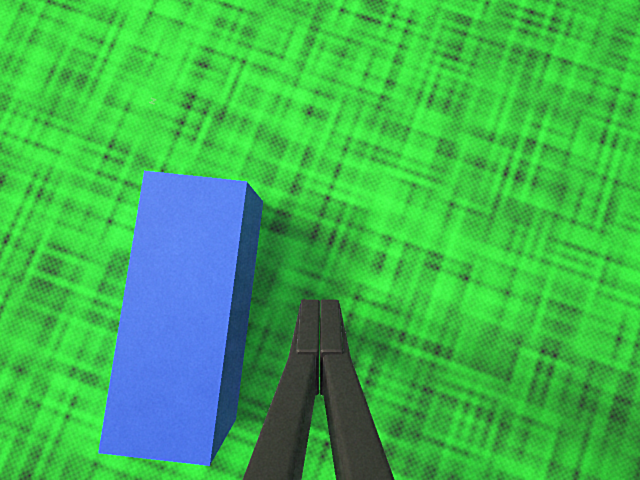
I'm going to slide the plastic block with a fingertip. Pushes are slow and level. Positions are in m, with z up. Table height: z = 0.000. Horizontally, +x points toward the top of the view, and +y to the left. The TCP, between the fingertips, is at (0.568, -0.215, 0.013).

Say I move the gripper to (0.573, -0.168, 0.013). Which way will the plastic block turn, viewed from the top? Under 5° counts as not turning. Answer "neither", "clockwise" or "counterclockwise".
neither
